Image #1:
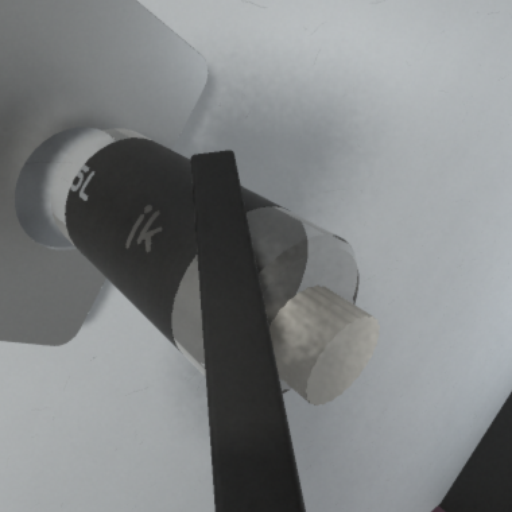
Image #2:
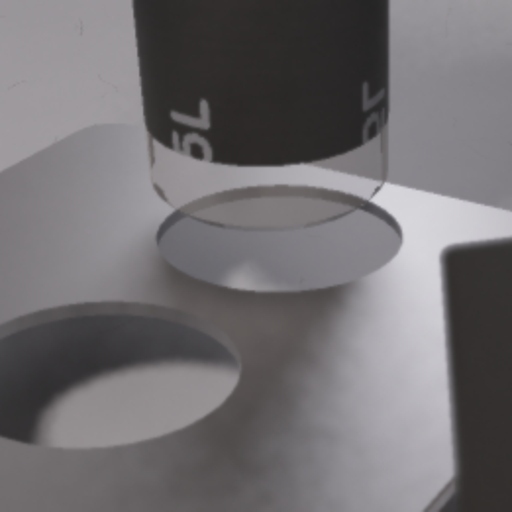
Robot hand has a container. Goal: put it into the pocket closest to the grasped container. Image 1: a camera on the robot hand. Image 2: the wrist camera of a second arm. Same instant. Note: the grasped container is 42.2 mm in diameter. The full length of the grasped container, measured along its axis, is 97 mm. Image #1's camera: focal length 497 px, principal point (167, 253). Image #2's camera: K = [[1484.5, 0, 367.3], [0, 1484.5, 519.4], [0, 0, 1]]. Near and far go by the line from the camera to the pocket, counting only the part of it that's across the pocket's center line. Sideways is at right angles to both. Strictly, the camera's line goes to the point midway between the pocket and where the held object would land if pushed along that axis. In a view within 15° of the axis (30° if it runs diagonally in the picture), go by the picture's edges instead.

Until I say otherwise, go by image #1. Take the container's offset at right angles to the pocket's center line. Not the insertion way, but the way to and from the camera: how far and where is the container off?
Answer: 4.7 mm too far from the camera
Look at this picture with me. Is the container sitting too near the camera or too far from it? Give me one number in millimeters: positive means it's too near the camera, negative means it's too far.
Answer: -4.7 mm
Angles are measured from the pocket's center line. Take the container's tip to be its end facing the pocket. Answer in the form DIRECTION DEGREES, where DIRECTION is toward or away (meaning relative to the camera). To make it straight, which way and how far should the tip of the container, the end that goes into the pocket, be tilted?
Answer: toward 3
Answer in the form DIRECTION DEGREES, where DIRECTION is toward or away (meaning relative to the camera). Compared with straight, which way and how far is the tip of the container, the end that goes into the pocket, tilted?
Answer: away 3
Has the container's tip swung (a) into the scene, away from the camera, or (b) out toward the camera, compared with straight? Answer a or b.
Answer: a
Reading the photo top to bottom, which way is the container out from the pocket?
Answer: Toward the top
